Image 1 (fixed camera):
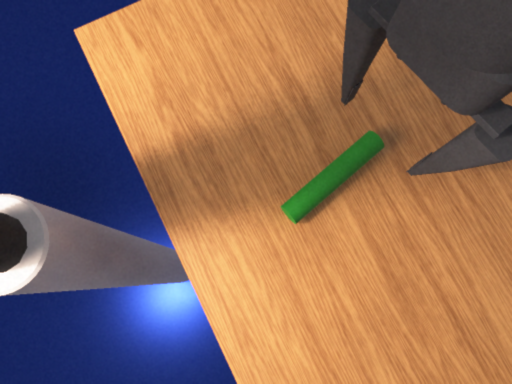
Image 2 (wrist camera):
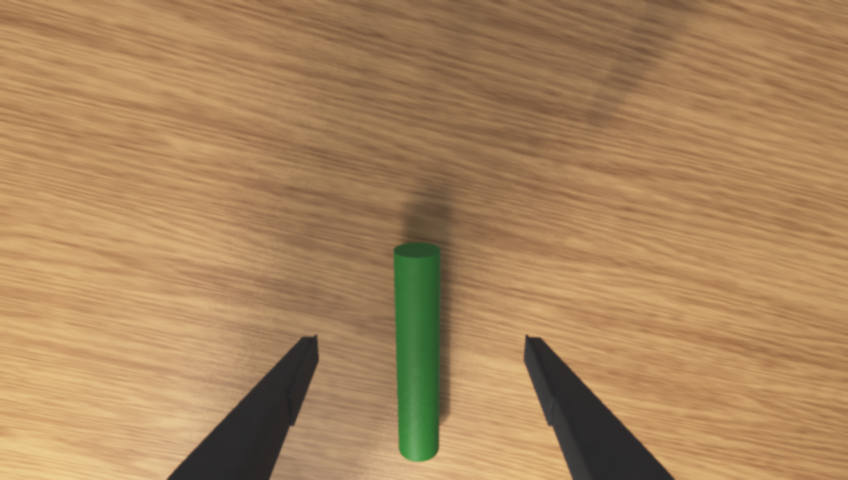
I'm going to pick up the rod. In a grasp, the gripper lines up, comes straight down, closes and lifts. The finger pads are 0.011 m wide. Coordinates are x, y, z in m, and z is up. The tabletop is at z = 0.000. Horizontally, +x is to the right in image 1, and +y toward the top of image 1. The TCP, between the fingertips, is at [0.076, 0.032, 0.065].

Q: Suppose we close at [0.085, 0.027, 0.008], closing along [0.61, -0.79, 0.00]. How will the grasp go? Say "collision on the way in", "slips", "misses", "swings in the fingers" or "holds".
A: holds
